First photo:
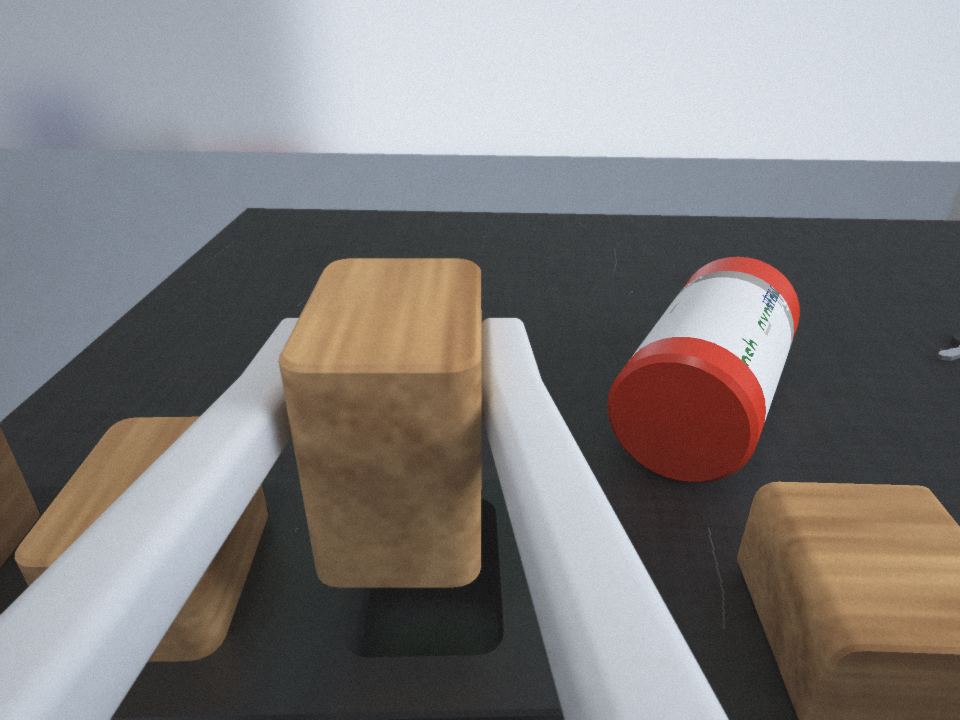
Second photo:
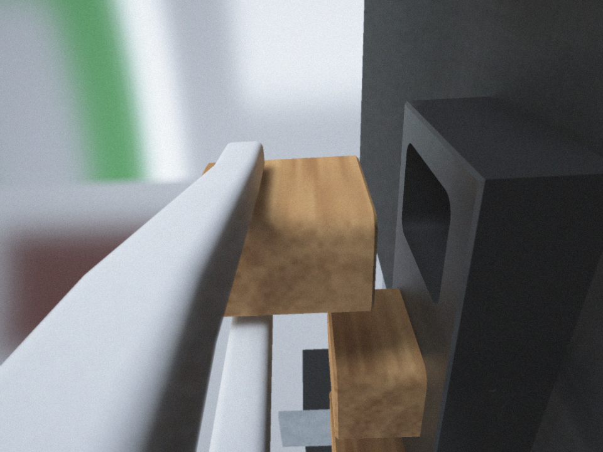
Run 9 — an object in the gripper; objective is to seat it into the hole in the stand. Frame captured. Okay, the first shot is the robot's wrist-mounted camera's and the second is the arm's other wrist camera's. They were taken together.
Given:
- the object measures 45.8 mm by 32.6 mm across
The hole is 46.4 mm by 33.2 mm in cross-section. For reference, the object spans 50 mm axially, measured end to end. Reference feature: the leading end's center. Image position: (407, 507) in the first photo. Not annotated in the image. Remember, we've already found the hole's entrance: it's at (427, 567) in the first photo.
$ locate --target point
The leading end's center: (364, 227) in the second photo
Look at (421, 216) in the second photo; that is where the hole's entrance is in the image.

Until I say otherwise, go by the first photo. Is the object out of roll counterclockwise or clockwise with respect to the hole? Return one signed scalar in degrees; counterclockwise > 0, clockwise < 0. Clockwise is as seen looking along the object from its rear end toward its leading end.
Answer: -1
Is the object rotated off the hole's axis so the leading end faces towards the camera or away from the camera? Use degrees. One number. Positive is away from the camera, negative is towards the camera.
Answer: 0
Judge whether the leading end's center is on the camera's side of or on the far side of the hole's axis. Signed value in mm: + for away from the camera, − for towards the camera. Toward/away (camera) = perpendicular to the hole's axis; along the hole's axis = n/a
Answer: +2.9
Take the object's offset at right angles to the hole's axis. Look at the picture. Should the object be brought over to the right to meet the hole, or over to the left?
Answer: right
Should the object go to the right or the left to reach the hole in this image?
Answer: The right
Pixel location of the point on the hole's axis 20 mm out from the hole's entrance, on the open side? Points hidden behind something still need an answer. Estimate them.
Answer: (424, 501)
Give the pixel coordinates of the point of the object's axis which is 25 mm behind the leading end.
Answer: (400, 415)
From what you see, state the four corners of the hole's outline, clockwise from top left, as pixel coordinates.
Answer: (368, 499), (495, 497), (505, 654), (340, 657)
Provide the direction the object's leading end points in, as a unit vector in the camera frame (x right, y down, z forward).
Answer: [0.00, 0.86, 0.51]
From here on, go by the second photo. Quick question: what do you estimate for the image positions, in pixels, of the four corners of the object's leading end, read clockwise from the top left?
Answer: (357, 154), (378, 218), (373, 314), (355, 232)
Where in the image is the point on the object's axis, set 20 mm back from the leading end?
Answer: (299, 230)
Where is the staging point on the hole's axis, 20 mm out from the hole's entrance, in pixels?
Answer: (353, 220)
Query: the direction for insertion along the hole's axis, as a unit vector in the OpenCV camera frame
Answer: [1.00, -0.05, -0.03]
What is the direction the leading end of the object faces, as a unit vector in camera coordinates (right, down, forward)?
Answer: [1.00, -0.05, -0.03]
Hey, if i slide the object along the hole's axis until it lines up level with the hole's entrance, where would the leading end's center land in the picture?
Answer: (417, 224)
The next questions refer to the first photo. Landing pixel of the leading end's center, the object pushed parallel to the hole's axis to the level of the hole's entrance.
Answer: (411, 559)
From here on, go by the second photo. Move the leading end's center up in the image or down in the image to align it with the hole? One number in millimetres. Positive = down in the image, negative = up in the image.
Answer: -2.3
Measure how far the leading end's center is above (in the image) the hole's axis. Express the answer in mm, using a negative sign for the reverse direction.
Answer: -2.3
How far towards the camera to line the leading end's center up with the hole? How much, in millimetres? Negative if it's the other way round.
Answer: +4.1
